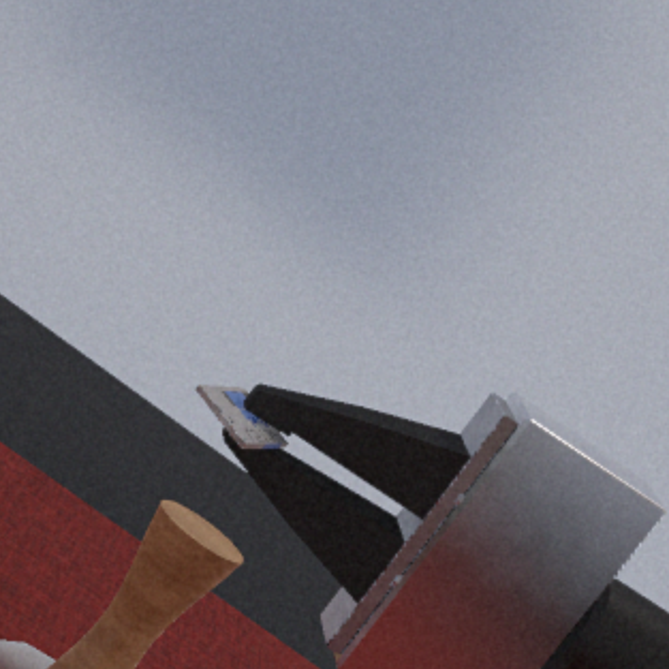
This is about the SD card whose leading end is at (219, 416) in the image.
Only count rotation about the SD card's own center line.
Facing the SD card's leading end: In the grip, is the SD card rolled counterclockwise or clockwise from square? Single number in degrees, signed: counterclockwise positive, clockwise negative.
-10
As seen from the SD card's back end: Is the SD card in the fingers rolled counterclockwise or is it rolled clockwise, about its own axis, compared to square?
counterclockwise
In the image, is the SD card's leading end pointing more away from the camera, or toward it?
toward
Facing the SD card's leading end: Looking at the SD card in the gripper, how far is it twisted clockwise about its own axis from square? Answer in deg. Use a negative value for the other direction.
10
